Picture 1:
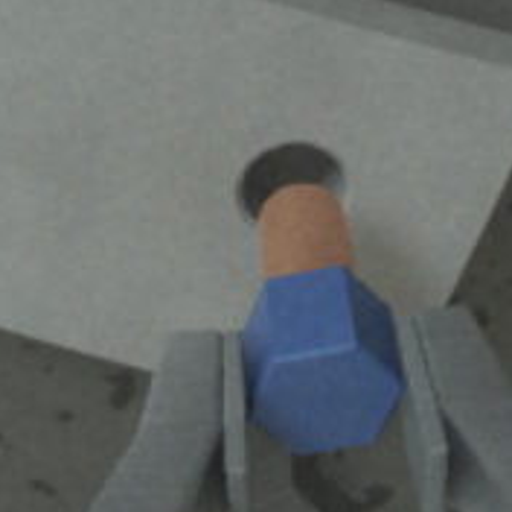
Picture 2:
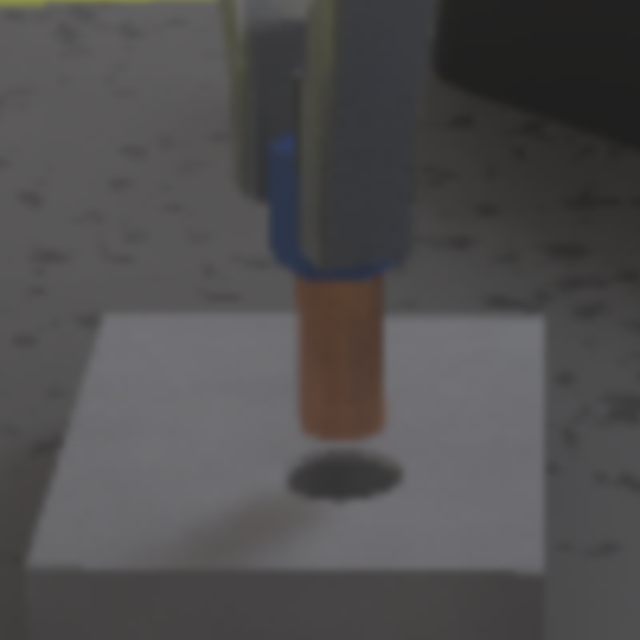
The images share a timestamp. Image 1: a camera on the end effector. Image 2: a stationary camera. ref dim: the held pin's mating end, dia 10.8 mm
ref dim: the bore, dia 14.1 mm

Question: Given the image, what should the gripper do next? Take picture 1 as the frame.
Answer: It's lined up and straight, so guide it straight in.

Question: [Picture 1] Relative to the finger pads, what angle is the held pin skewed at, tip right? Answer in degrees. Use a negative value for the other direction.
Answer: 0

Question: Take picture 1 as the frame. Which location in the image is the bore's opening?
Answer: (294, 192)

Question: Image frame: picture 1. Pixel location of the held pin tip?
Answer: (301, 218)

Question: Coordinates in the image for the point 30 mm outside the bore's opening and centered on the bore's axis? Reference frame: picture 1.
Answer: (313, 325)

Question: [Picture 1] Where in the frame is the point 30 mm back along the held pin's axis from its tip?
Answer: (320, 363)

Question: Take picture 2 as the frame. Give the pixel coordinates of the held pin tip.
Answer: (342, 424)

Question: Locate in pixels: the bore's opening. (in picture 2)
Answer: (341, 474)

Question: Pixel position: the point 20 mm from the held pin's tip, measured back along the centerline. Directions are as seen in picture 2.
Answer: (339, 274)

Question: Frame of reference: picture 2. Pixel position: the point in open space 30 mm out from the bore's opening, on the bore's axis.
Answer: (337, 251)

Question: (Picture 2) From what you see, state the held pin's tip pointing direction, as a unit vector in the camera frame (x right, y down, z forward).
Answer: [-0.01, 0.91, 0.40]

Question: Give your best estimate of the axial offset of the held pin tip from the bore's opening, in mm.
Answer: 7.0 mm

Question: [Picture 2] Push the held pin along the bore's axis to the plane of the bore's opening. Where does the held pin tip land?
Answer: (343, 475)

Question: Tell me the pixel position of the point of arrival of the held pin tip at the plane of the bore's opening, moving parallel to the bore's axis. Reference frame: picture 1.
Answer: (297, 191)
